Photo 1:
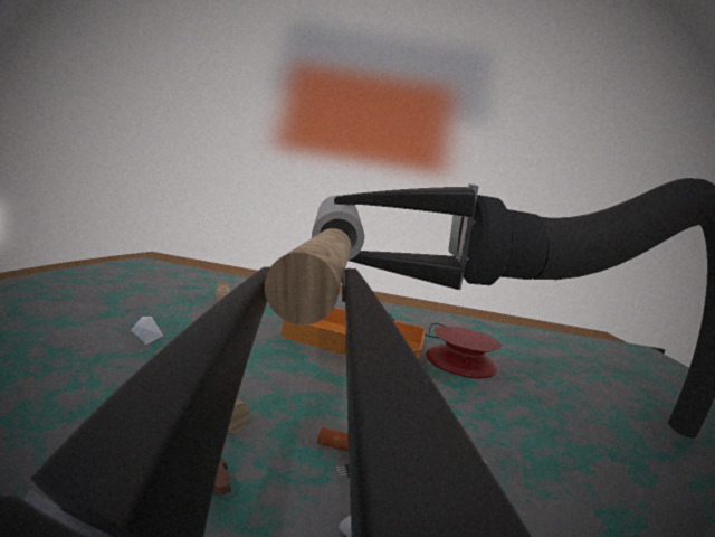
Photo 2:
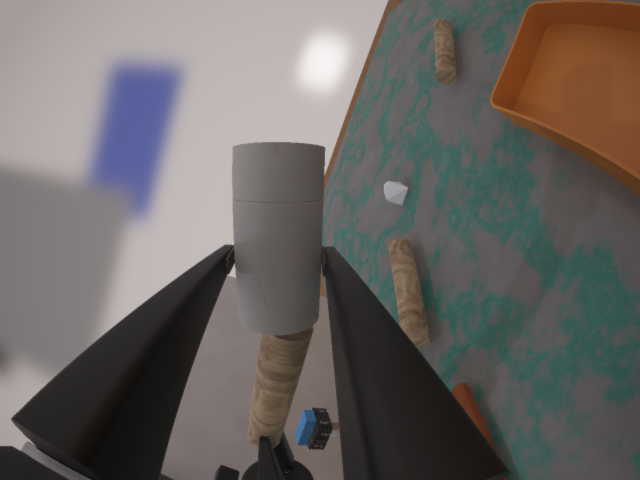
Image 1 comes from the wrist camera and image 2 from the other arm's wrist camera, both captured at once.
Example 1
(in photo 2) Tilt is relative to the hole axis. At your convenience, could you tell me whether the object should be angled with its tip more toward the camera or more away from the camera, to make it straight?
Away

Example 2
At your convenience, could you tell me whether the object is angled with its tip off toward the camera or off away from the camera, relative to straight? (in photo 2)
Toward

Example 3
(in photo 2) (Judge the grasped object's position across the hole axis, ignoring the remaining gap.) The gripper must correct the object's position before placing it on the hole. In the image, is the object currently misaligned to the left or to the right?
To the right

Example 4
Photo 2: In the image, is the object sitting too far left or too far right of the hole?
Right

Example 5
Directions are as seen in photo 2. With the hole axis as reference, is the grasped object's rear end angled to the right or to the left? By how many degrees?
11 degrees left

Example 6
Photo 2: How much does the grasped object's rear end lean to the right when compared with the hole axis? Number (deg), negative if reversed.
-11

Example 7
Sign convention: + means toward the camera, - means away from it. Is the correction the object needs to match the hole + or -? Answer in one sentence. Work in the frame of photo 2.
The correction is +.

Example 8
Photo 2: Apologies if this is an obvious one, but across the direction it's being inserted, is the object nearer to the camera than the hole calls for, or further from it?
further

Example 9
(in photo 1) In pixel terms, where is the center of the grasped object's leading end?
(332, 246)

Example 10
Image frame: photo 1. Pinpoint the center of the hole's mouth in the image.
(338, 237)

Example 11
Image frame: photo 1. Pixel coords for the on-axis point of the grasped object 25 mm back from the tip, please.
(329, 251)

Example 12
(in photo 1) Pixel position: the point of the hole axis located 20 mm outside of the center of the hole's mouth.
(338, 245)

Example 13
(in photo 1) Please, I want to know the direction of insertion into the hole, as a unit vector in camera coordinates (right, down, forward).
[-0.05, -0.43, 0.90]

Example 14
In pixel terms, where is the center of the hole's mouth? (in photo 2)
(279, 313)

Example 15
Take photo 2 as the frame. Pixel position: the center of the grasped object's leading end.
(288, 324)

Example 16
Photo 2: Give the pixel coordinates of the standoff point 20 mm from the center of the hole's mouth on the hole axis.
(280, 344)

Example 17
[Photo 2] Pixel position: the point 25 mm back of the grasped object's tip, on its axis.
(281, 356)

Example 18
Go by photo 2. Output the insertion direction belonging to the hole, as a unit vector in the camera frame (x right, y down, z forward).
[0.03, -0.96, -0.29]

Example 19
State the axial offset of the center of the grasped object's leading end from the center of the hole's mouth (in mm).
9.2

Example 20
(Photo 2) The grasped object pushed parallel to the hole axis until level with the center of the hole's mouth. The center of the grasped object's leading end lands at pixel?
(288, 310)

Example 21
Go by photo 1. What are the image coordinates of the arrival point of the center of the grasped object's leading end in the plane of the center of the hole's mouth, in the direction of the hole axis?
(332, 243)

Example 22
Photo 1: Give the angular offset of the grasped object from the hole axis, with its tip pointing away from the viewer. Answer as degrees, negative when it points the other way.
11

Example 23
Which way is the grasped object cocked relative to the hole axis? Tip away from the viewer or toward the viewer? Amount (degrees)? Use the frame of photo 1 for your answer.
11 degrees away

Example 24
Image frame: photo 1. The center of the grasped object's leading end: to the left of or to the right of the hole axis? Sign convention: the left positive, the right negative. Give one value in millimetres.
4.0

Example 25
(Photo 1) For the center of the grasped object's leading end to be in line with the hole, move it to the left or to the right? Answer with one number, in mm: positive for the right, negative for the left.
4.0
